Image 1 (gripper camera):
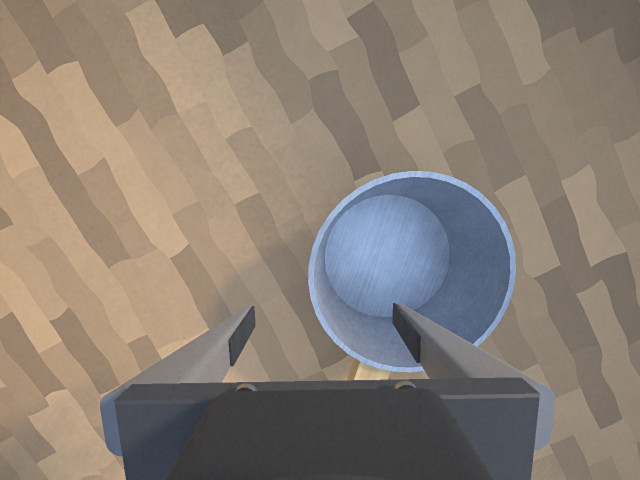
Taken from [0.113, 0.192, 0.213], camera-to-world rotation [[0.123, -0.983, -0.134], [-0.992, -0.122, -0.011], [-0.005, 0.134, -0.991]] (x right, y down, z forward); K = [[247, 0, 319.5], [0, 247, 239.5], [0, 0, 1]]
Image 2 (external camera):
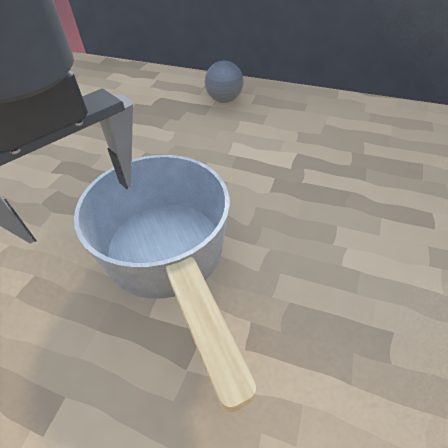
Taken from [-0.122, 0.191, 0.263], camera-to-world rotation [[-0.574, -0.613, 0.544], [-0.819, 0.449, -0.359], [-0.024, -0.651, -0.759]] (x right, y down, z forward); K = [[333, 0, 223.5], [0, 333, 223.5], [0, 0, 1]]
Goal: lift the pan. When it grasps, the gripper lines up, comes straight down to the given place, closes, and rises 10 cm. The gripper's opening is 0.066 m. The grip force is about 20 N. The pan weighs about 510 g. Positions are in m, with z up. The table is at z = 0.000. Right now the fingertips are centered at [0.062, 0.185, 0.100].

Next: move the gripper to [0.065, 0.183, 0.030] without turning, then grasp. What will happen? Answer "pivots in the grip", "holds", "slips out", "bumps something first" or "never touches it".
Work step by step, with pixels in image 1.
Open fingertips: [281, 271] and [368, 270]
Their height above the table: 0.030 m
Way in: clear.
The fingers overlap it by 0.032 m from their tips.
Width at the pads: 0.007 m
Once gripped, the pads press on it about 5° from head-on.
Weight: about 510 g
Center of mass: [391, 271], 0.059 m horizontally from the middle of where it's gripped
The pads can hold that.
Answer: holds

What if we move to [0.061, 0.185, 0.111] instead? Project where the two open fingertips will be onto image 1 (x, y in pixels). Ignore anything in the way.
[247, 327] and [398, 324]

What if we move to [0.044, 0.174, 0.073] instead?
[282, 325] and [392, 323]
